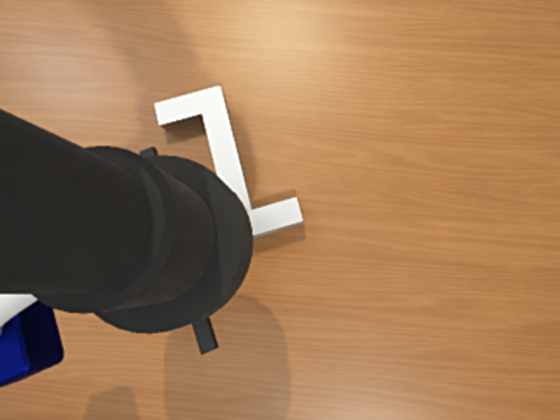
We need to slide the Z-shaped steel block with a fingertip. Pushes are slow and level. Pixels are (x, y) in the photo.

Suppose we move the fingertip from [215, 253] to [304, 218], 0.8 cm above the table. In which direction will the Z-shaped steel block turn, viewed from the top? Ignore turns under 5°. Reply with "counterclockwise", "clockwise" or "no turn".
counterclockwise

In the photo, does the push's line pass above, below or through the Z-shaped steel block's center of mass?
Below it

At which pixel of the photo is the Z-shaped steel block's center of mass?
[228, 163]
